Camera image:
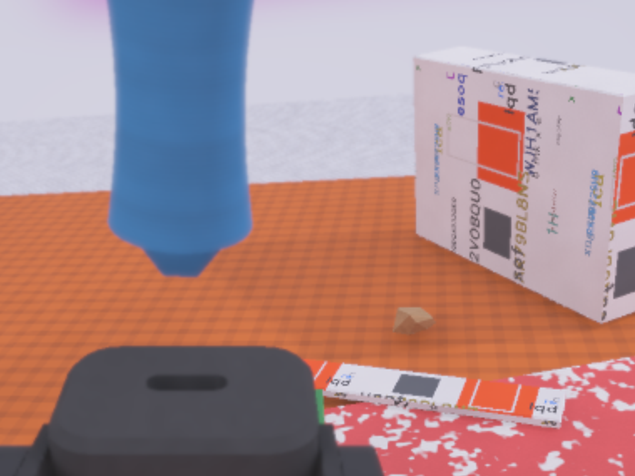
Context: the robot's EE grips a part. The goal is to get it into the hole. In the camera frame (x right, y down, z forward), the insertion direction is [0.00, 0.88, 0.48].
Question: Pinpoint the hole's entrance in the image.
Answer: (186, 382)

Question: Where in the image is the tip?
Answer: (180, 273)

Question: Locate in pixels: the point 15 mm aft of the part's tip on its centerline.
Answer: (180, 152)

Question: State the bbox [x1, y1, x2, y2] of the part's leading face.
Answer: [161, 269, 199, 277]

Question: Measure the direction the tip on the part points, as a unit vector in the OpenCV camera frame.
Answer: [-0.06, 0.74, 0.67]

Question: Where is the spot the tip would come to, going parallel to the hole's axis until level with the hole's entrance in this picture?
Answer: (186, 403)

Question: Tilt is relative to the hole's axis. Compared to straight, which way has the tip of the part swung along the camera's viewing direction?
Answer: Away from the camera

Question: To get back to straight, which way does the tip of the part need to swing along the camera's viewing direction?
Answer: Toward the camera

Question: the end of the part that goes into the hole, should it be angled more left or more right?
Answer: right

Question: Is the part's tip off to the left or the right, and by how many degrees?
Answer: The left, 2°

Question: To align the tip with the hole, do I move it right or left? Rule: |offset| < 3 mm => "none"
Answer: none

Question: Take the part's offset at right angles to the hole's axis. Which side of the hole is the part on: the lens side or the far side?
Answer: the lens side

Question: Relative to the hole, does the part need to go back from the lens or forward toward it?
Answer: Back from the lens, 5 mm.
